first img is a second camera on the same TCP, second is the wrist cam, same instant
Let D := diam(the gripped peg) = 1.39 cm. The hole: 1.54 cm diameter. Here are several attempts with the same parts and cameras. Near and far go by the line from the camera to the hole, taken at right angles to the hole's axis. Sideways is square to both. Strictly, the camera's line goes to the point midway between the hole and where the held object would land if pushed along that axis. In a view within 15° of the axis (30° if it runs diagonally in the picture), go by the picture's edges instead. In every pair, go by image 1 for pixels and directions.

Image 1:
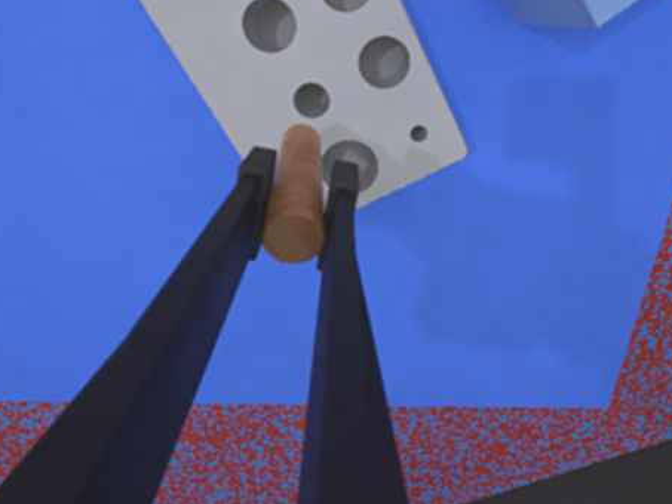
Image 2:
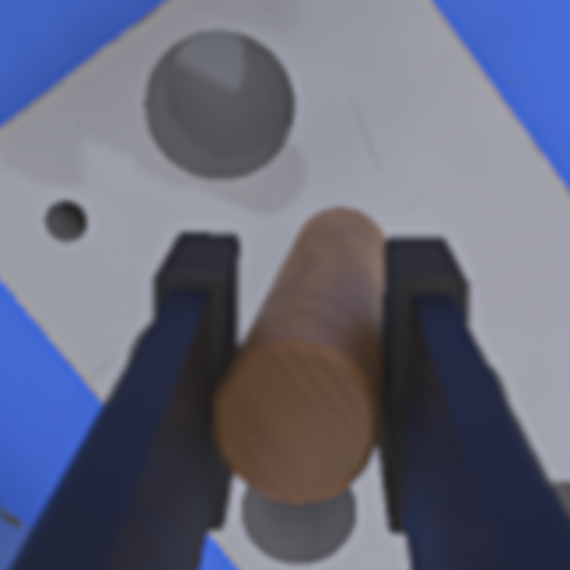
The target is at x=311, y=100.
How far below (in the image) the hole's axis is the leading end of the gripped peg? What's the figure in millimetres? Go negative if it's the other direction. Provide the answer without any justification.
9.1

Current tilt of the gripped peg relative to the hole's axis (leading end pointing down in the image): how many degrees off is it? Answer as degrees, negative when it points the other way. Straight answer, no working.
-3

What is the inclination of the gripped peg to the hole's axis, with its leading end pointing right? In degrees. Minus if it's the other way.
-4
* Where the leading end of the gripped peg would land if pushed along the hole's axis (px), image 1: x=309, y=121

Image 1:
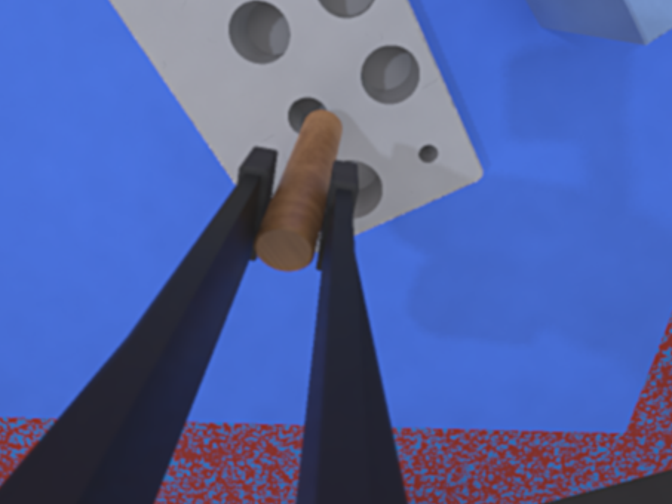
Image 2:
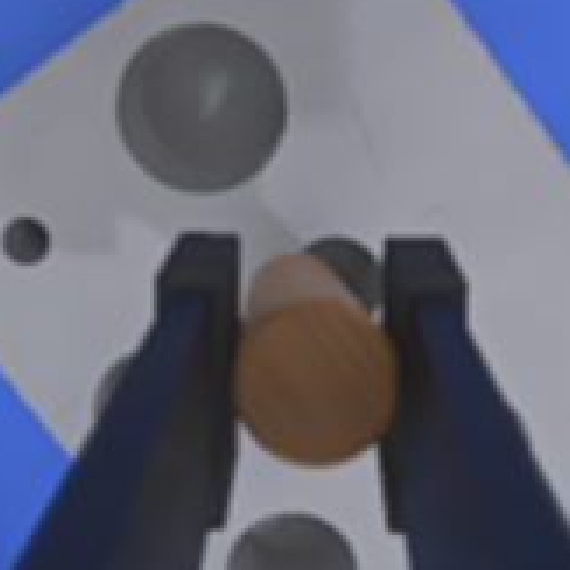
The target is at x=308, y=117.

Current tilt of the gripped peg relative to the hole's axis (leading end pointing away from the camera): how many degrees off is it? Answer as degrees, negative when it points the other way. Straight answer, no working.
-10

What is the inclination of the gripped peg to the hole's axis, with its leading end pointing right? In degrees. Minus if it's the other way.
1
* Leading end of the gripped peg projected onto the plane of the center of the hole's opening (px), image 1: x=325, y=120

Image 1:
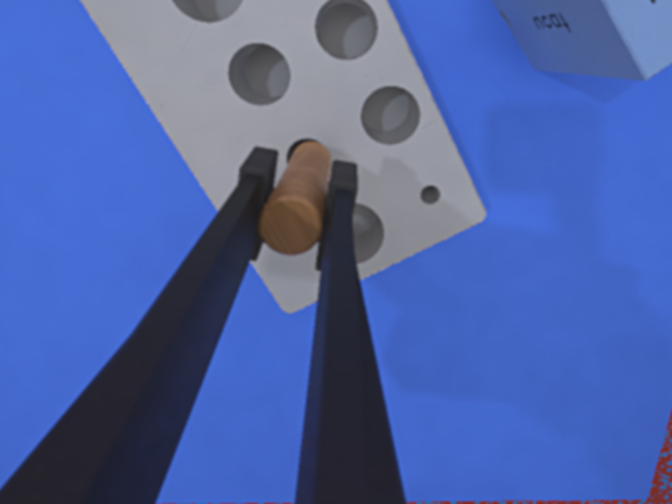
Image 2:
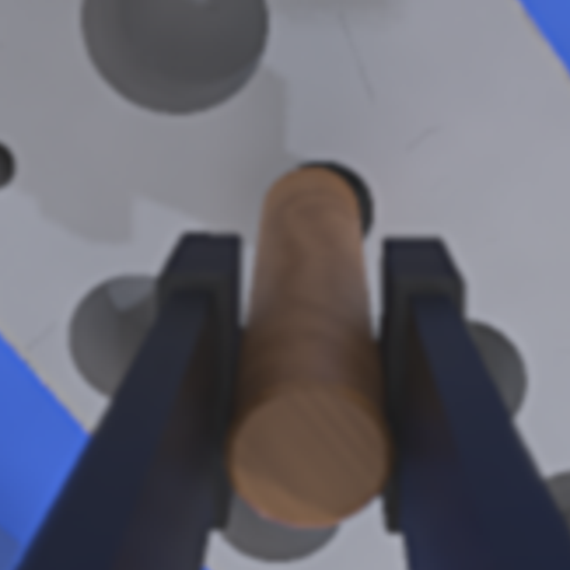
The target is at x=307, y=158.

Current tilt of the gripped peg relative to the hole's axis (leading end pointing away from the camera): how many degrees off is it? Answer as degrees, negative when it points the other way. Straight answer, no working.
1

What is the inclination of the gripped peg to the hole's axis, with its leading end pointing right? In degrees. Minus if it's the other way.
1
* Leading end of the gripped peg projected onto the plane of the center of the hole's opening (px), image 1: x=312, y=159

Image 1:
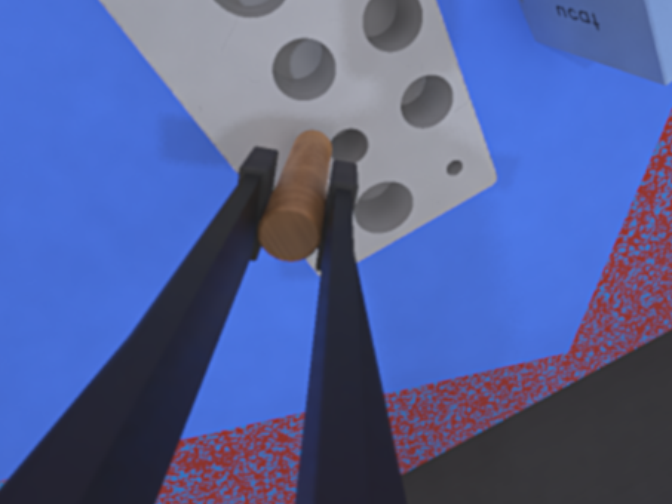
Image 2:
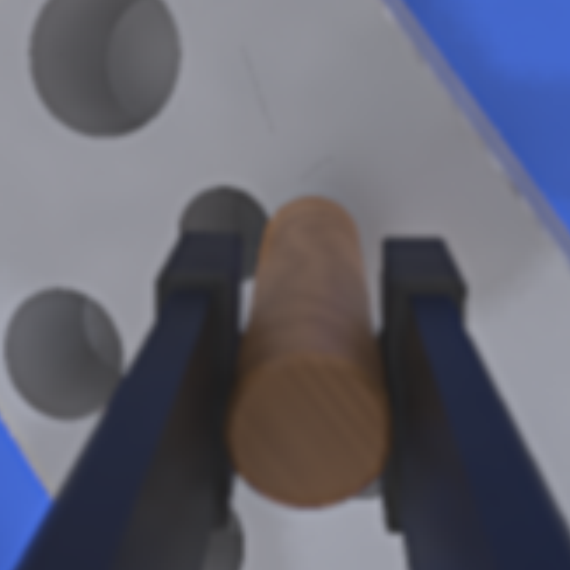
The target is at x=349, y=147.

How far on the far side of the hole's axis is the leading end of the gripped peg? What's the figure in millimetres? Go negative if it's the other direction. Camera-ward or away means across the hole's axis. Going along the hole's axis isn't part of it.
-7.3

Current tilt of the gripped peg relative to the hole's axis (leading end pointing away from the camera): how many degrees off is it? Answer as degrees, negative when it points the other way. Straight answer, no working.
13

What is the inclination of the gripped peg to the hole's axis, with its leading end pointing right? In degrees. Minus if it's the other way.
10
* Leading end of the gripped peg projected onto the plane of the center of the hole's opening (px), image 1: x=311, y=145

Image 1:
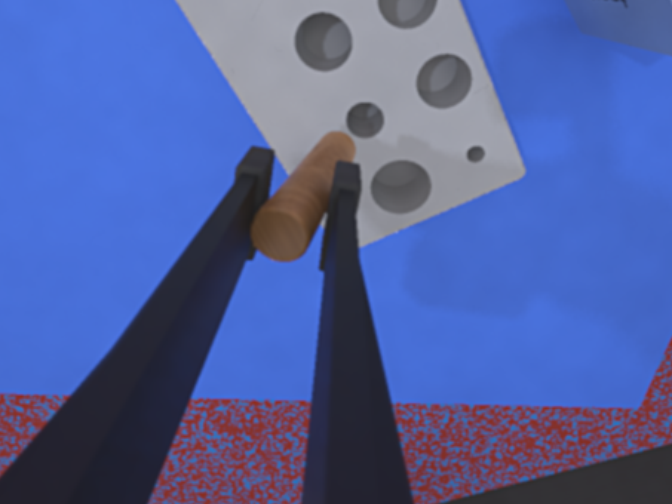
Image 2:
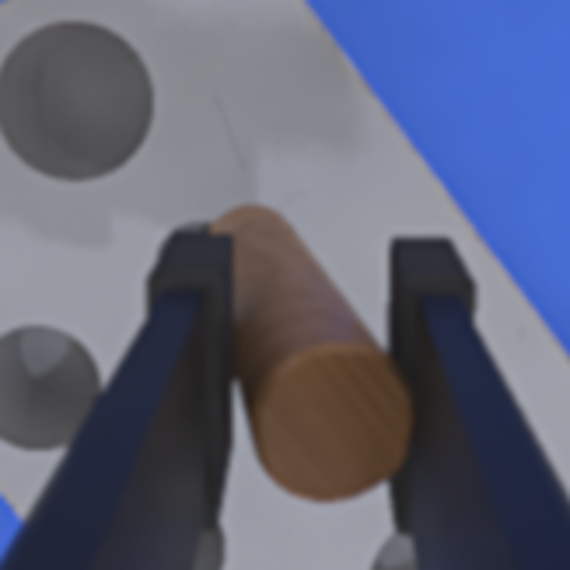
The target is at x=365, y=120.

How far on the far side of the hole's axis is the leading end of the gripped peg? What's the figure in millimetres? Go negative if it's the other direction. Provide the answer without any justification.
4.8

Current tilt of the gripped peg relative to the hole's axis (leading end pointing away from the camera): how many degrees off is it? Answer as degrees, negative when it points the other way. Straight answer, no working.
4

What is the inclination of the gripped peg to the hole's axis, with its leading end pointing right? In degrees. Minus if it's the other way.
10
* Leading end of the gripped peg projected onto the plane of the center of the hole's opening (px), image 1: x=339, y=131
